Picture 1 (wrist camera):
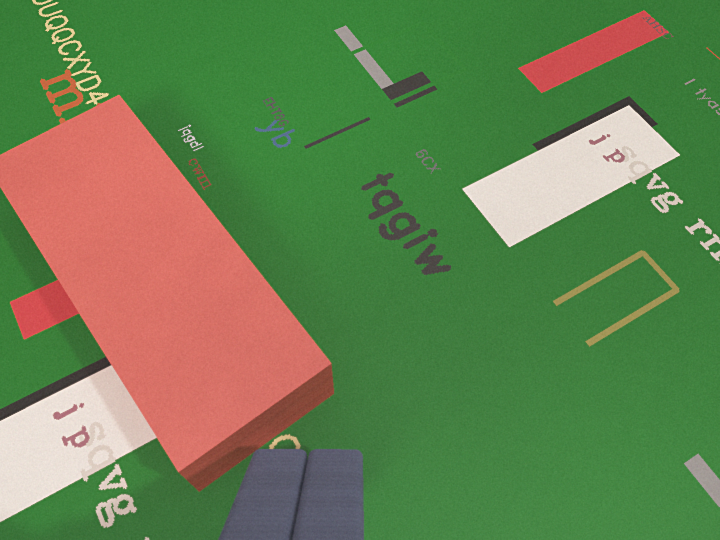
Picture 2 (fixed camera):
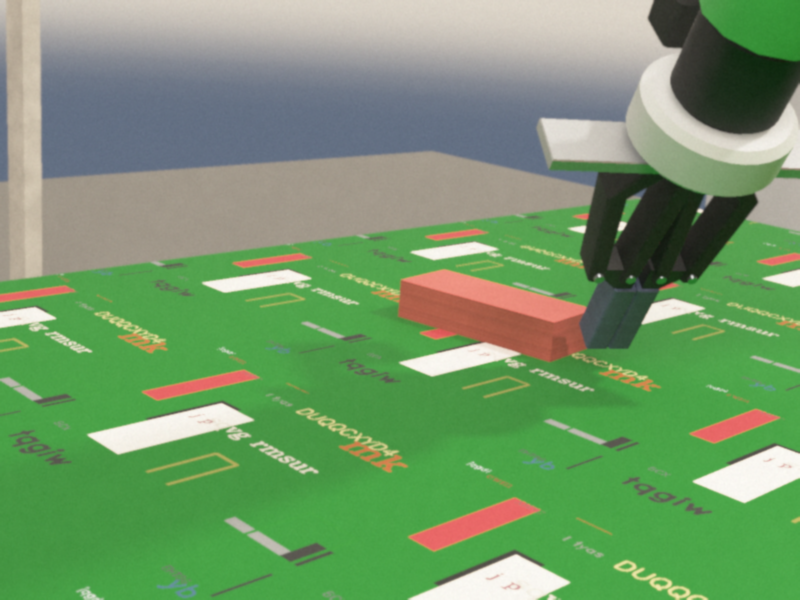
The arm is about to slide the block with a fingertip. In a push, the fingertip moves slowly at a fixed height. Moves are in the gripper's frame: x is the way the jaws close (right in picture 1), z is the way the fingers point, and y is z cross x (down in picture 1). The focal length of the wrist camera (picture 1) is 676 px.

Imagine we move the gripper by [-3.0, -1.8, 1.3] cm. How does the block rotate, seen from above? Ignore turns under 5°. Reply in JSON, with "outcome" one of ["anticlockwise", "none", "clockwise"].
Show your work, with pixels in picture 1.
The push goes from [308, 488] to [175, 381].
In picture 1, it goes mostly left.
The center of mass is at [155, 275]. Projected to the push's height, it's at [151, 267].
The push's line passes below the center of mass.
Pushing left, below the center of mass, turns it clockwise.
Answer: {"outcome": "clockwise"}

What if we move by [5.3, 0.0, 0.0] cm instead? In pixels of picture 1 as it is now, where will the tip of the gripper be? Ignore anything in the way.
[566, 489]
